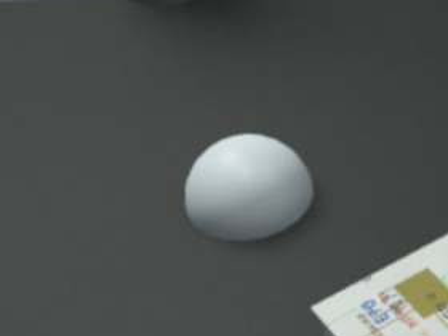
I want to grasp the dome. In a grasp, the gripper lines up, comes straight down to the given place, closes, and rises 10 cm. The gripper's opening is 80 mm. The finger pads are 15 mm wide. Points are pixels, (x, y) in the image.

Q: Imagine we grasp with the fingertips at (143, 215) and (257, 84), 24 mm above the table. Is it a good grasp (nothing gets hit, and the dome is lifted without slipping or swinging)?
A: No
